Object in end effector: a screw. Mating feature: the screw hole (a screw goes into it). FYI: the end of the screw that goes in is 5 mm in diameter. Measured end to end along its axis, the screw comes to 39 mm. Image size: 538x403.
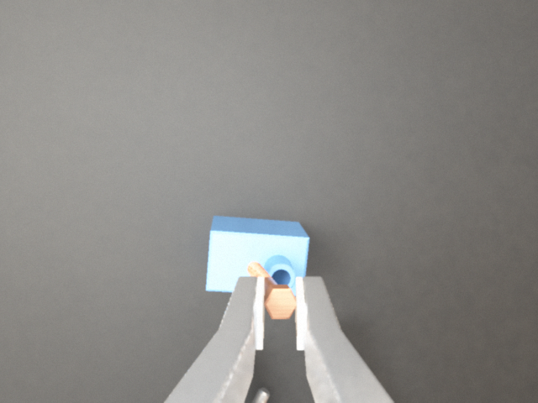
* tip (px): (254, 268)
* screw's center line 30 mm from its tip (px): (274, 294)
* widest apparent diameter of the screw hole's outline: 19 px
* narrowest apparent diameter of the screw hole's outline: 18 px
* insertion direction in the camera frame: [-0.08, -0.15, 0.99]
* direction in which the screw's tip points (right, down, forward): [-0.21, -0.09, 0.97]
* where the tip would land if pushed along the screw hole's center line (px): (254, 268)

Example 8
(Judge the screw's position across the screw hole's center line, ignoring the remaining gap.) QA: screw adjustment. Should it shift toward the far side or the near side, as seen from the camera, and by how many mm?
Far side, 5.7 mm

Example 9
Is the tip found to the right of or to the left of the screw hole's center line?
left

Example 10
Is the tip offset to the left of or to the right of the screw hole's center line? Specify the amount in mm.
left, 7.8 mm

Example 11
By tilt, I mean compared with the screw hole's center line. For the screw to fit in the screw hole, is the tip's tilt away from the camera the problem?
Yes

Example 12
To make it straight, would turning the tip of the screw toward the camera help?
Yes

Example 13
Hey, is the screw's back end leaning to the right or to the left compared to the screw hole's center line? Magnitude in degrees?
right, 8°

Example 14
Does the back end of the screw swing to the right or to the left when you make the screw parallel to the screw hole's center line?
left
